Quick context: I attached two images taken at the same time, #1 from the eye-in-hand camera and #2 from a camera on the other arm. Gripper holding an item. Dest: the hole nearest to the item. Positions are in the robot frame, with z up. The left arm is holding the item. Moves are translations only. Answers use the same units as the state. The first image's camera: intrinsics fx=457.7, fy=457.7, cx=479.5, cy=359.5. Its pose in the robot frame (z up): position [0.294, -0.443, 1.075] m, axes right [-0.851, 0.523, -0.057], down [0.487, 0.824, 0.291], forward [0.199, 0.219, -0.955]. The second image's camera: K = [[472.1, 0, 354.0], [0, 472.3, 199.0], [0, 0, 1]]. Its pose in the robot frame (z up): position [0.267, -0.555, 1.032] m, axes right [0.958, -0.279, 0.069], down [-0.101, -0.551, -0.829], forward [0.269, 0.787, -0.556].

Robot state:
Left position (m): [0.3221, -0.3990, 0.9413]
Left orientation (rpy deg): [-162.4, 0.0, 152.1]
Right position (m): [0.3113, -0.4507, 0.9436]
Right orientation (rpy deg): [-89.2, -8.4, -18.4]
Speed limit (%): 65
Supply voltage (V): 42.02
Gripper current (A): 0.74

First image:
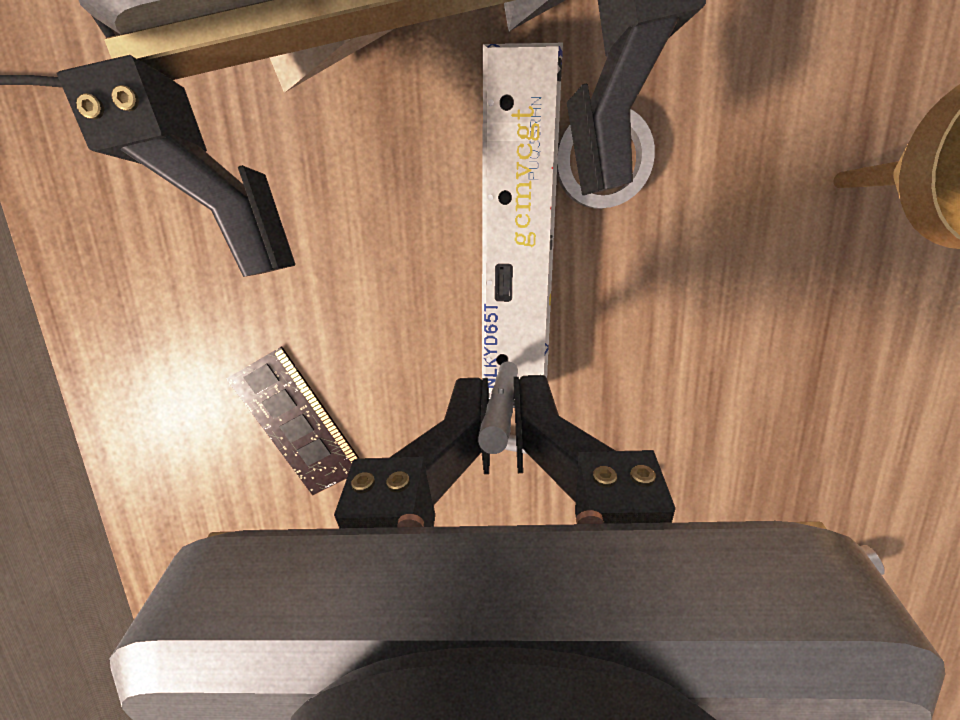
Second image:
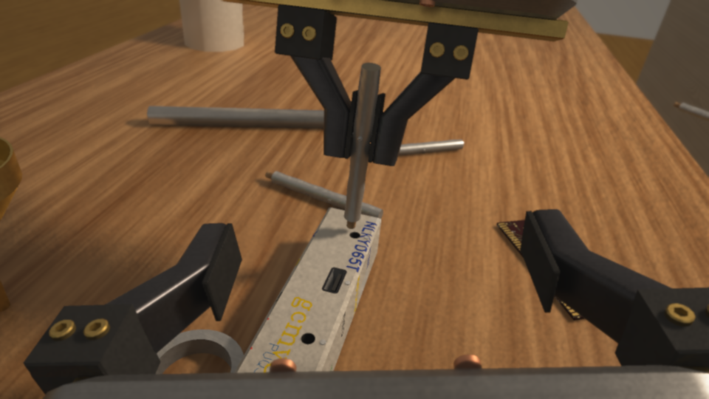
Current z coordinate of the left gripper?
0.9413 m

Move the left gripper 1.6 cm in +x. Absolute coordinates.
[0.3381, -0.3990, 0.9413]

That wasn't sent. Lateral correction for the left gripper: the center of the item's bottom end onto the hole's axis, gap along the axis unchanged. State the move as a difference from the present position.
[0.0011, -0.0034, 0.0000]
